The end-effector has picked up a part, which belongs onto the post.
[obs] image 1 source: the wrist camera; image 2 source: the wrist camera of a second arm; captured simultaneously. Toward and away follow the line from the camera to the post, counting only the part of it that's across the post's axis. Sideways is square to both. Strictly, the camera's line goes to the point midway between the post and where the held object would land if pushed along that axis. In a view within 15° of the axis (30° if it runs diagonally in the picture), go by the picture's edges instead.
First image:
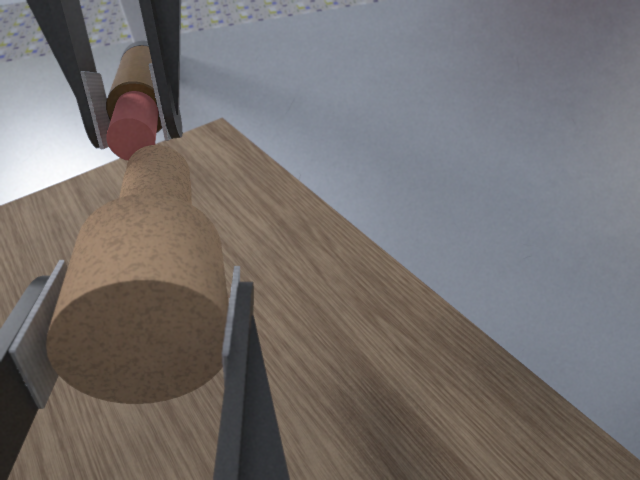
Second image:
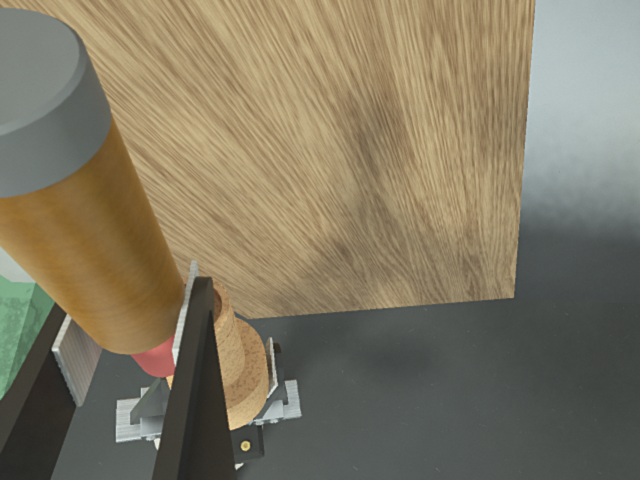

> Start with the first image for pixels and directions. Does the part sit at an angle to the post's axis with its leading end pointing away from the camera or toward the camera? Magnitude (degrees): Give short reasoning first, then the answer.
If it were straight, the part would be seen about 27° from end-on
It's seen about 27° from end-on
Its tail end leans 27 - 27 = 0°
Final answer: 0°

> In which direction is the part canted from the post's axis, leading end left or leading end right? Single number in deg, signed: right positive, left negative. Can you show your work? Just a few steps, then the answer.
Leading end at [158, 172]
50 mm back along its center line: [151, 260]
If it were straight, that would be at [151, 260]
The difference has a component of 0.3 px left
At about 4.1 px/mm, that's 0.3 / 4.1 = 0.1 mm
Its tail end leans asin(0.1 / 50) = 0° that way
Final answer: 0

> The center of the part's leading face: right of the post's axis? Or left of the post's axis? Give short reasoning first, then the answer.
Leading end at [158, 172], post at [131, 140]
Gap along the axis ≈ 0.8 mm
Pushed straight on, it lands at [158, 171]
Its miss has a component of 31.5 px right
Scale that way ≈ 3.22 px/mm
Offset = 31.5 / 3.22 = 9.8 mm
Final answer: right

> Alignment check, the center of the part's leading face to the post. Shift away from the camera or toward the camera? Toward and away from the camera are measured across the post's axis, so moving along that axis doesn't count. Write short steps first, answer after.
The first image: leading end at [158, 172], post at [131, 140]
The second image: leading end at [193, 307], post at [166, 349]
Let g be the gap along the axis, d the offset away from the first image's camera, and s the offset to the right in the first image
s ≈ 9.8 mm
In the first image it looks 8.3 mm out along the axis: 0.4 g + 0.91 d - 0.07 s = 8.3
In the second image it looks -5.6 mm out along the axis: 0.41 g - 0.88 d + 0.25 s = -5.6
Solving: g = 0.8 mm, d = 9.5 mm
Final answer: toward
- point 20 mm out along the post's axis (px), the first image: [125, 167]
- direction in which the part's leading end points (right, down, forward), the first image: [-0.23, -0.56, 0.79]
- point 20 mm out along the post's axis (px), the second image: [181, 371]
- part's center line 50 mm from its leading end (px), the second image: [217, 363]
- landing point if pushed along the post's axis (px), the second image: [192, 306]
